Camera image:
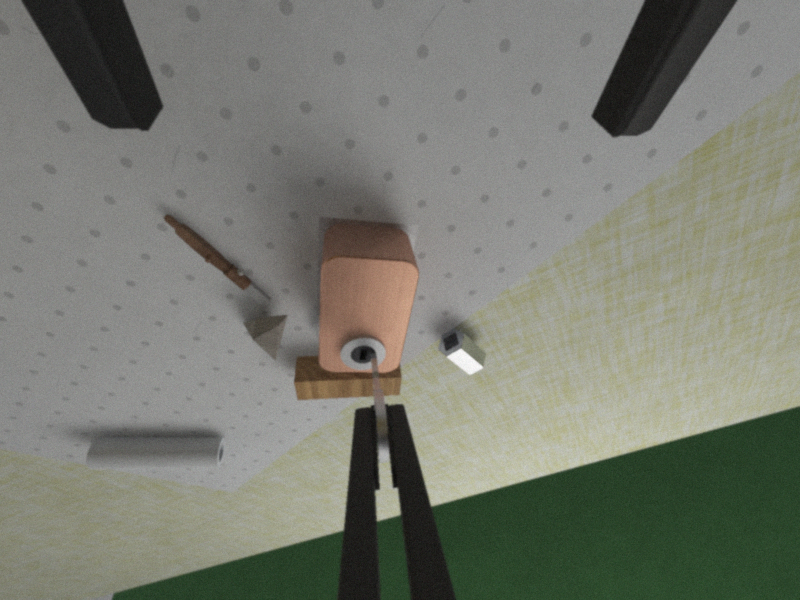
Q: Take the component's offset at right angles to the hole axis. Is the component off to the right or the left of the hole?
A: It's off to the right.

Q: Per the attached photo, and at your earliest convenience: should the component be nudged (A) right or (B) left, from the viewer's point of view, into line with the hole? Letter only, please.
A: B
